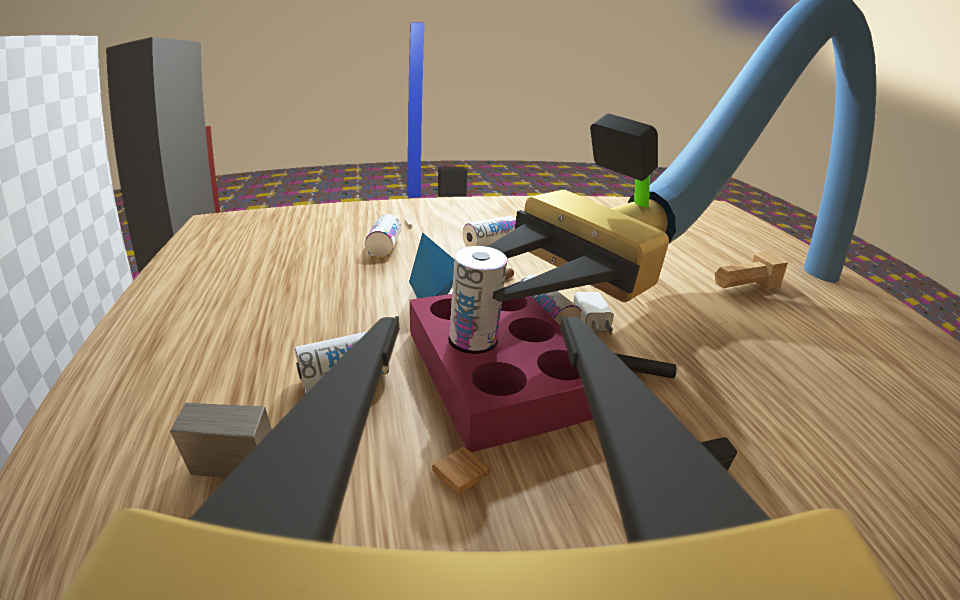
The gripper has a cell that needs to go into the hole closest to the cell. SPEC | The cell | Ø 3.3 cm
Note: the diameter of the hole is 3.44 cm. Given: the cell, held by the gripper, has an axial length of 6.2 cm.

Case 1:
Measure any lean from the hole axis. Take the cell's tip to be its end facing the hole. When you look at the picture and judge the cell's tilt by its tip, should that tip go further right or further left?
The tip should go further right.

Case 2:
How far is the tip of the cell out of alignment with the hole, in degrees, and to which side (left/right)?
2 degrees, left

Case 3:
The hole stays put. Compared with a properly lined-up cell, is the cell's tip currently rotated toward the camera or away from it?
The tip is rotated 4° away from the camera.

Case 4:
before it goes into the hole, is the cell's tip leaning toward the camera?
no

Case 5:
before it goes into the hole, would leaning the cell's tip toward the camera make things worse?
no
